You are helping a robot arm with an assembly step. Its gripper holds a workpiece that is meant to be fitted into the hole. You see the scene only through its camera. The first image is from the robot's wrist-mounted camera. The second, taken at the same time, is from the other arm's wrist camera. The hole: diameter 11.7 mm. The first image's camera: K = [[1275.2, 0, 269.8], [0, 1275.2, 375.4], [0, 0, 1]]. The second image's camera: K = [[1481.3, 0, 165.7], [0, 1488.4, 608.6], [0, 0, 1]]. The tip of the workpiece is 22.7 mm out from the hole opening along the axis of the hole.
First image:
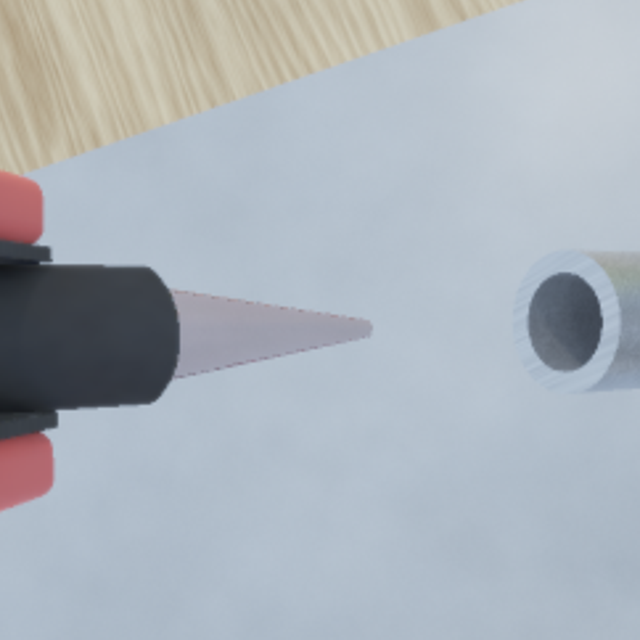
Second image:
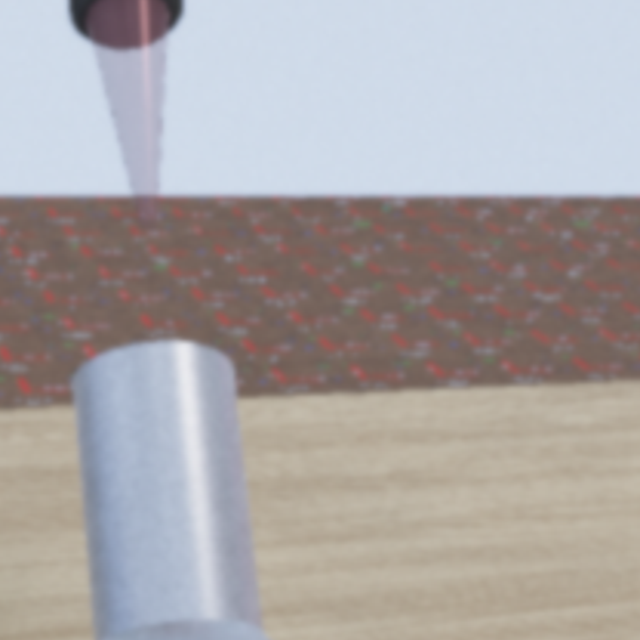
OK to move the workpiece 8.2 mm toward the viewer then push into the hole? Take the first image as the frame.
Yes. It's already straight, so go ahead.
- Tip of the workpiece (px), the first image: [367, 328]
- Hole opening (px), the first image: [563, 322]
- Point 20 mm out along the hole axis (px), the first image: [433, 326]
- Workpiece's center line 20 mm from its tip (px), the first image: [214, 333]
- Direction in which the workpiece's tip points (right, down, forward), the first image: [0.83, -0.04, 0.56]
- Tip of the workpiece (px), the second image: [148, 224]
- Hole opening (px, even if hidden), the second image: [152, 378]
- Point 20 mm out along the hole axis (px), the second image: [135, 208]
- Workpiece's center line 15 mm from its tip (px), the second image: [137, 110]
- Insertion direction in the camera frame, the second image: [0.09, 0.96, -0.27]
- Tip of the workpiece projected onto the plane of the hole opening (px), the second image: [167, 408]
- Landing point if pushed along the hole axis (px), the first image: [513, 324]
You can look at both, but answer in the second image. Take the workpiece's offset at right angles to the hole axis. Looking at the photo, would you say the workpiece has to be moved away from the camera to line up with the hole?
No
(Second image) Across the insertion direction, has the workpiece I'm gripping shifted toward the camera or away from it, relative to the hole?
It has shifted away from the camera.
